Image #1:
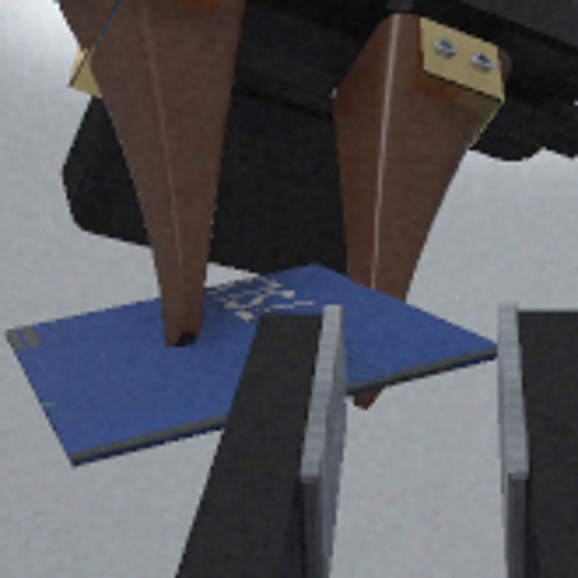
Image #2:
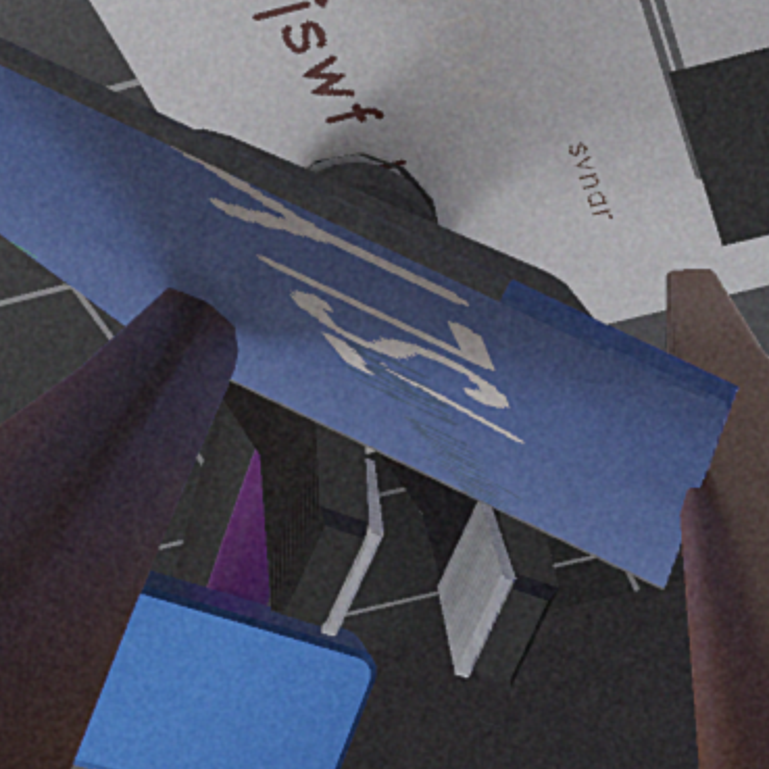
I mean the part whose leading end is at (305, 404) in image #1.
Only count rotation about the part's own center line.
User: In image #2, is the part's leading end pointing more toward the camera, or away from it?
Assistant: Away
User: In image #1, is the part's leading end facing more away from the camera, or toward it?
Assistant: Toward
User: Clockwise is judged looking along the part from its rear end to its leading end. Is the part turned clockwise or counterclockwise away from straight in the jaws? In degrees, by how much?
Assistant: Clockwise, 28°
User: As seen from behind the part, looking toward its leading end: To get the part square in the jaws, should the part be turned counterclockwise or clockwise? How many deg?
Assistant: Counterclockwise, 28°
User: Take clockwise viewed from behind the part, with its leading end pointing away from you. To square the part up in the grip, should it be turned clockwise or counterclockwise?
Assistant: Counterclockwise
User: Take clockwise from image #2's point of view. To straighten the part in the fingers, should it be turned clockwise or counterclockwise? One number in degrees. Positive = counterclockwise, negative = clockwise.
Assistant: 28
